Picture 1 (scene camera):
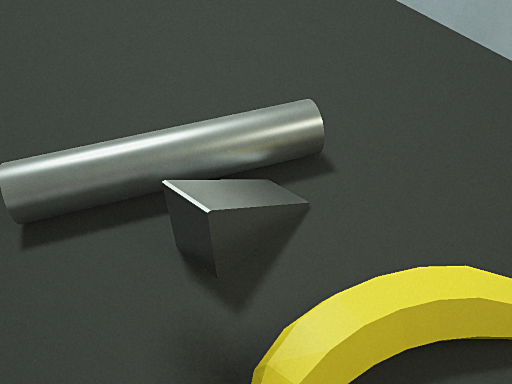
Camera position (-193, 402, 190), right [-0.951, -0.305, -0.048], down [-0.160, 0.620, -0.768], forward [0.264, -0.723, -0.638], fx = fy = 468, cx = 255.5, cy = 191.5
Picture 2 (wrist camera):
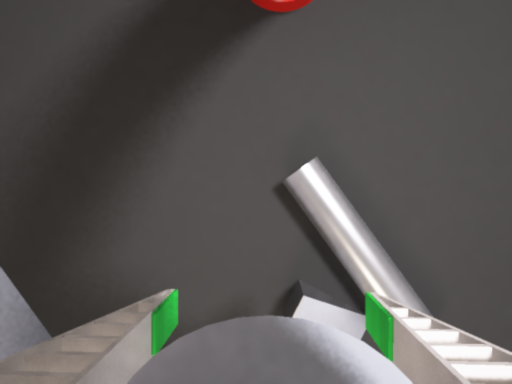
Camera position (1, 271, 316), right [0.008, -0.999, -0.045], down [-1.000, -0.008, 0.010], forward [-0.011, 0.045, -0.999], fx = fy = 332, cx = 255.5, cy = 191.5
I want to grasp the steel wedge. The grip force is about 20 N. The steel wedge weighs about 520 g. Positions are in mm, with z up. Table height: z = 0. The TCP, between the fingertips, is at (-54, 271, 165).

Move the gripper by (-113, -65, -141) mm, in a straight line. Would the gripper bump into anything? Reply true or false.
false

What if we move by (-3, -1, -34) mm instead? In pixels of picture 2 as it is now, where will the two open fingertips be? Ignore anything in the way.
(196, 290) and (349, 292)

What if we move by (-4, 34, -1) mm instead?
(107, 313) and (289, 316)

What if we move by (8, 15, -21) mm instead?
(160, 276) and (323, 279)

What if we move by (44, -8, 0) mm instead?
(196, 212) and (384, 213)

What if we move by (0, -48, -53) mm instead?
(279, 277) and (421, 279)

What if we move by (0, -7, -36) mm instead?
(208, 284) and (360, 286)

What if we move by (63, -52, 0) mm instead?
(292, 169) and (485, 169)

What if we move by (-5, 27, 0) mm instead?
(120, 316) and (304, 319)
